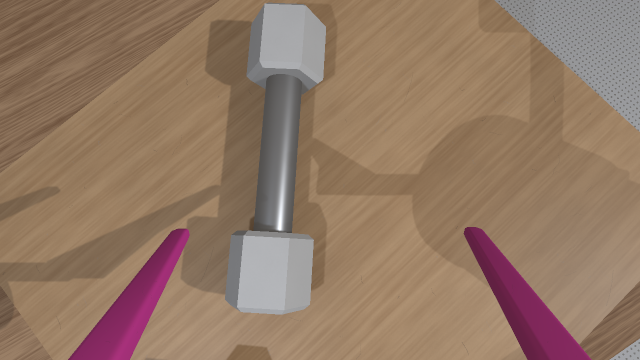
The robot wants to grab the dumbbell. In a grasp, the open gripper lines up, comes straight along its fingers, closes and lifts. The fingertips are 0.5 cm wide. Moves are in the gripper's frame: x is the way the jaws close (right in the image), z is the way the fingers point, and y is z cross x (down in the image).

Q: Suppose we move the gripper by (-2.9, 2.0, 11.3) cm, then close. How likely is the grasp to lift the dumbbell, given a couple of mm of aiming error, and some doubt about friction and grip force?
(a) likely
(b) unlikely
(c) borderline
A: a

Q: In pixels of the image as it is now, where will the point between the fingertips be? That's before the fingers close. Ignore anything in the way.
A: (280, 149)

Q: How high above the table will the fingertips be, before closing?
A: 1.8 cm
